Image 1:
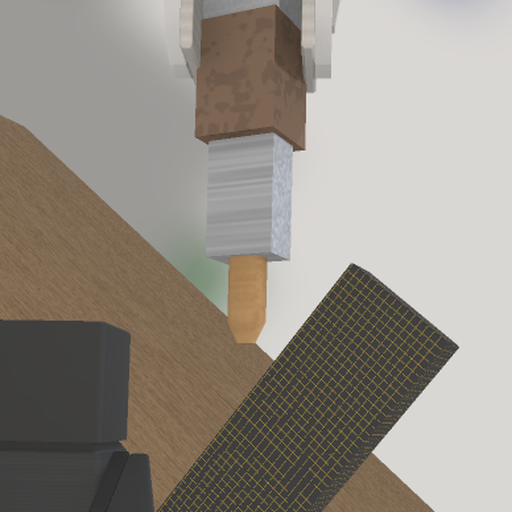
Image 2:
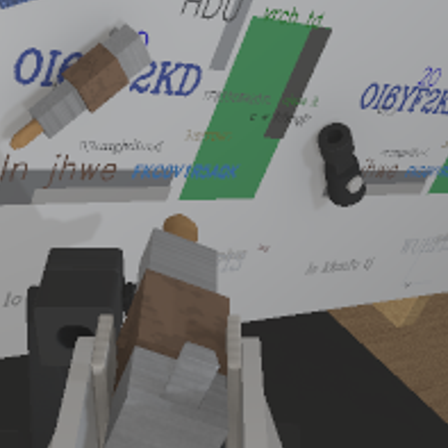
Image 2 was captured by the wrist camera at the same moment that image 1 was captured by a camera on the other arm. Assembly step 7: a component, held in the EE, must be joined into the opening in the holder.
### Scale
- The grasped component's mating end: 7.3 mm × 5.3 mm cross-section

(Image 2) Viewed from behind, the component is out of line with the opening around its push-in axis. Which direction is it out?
Clockwise
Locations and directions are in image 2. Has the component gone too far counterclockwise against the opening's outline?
No
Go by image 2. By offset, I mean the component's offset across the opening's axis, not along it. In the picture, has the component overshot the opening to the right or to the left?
It has overshot to the right.
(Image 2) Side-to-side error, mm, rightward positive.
19.0 mm
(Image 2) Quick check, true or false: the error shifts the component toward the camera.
True
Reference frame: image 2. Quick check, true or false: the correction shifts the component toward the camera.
False
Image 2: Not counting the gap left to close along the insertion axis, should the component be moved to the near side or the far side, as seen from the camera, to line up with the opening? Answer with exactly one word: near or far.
far
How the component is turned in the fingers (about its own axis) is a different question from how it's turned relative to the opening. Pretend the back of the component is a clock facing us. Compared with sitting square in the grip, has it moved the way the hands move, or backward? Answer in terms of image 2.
It has moved the way the hands move, 22°.
